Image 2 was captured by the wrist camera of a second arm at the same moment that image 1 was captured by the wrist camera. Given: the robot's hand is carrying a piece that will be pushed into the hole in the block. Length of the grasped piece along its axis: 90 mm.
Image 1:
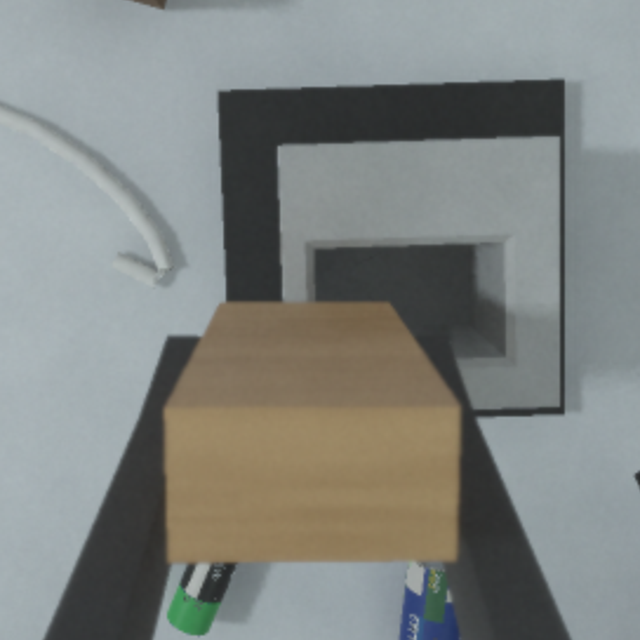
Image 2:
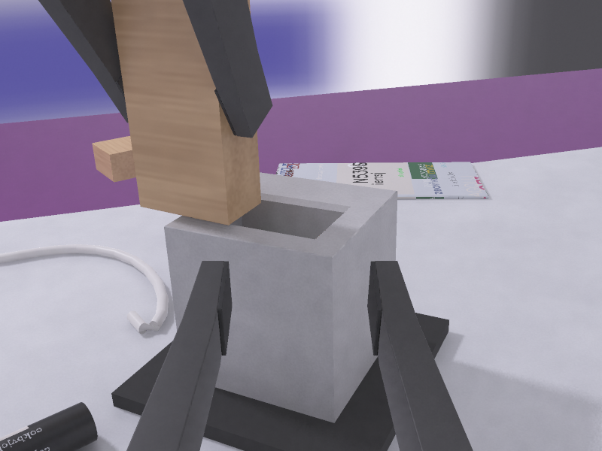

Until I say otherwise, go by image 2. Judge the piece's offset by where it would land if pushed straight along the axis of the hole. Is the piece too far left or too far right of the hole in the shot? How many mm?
Left, 25.6 mm
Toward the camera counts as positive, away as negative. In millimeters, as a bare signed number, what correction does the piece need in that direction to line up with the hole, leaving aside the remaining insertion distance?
5.9
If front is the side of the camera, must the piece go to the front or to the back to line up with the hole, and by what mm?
To the front, 5.9 mm.
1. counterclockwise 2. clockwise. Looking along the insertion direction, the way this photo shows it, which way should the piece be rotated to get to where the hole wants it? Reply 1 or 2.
1
